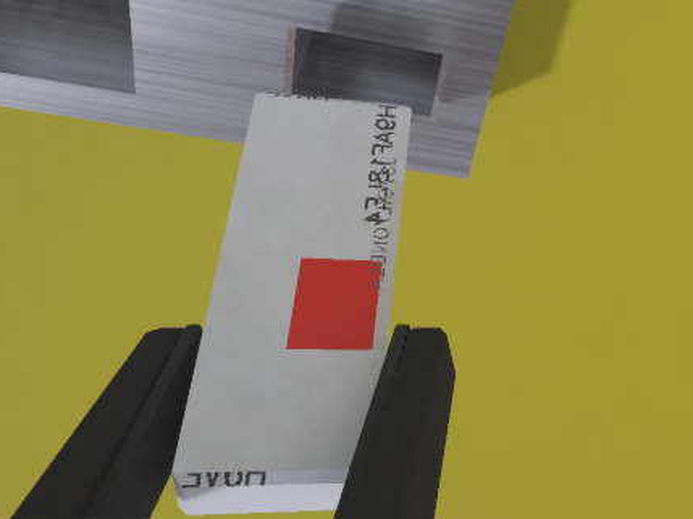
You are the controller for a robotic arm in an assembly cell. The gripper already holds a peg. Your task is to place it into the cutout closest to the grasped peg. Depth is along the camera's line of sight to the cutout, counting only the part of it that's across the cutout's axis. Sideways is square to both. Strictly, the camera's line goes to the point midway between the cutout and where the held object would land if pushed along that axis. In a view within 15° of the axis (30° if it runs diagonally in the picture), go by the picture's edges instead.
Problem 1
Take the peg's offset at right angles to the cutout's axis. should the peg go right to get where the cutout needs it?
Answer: yes
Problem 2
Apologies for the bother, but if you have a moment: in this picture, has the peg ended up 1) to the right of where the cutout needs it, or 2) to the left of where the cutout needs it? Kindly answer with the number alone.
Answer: 2
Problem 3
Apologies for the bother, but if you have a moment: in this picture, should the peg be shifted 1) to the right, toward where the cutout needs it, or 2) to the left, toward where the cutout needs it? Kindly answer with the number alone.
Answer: 1
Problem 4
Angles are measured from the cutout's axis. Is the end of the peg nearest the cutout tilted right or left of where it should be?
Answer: left
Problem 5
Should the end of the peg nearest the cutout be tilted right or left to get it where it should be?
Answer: right
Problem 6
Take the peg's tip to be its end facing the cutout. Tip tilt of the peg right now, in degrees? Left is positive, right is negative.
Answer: +7°
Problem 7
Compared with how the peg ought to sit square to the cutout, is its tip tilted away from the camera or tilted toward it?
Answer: Toward it
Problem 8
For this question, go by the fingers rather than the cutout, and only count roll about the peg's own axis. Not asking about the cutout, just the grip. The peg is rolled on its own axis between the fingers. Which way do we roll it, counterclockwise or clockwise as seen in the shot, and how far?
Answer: Counterclockwise, 19°
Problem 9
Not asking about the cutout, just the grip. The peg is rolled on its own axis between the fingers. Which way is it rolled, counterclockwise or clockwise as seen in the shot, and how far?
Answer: Clockwise, 19°
